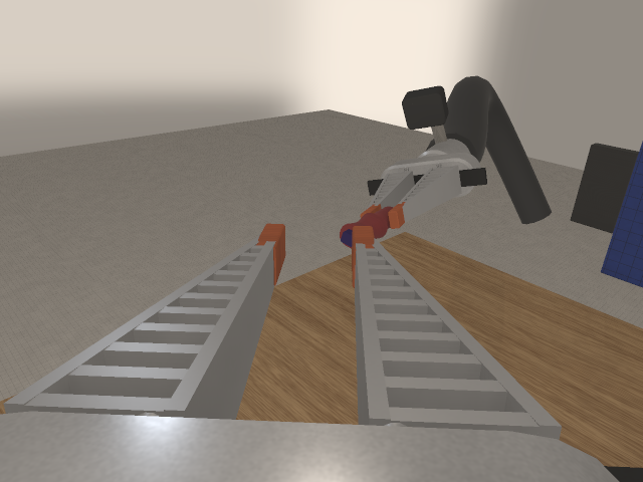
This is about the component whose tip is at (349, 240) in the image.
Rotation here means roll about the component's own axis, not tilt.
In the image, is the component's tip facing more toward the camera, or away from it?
Toward
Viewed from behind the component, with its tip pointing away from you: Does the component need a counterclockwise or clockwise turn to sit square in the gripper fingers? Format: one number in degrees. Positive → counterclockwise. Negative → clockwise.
-30
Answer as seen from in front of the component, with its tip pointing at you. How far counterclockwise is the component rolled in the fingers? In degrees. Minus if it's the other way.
-30
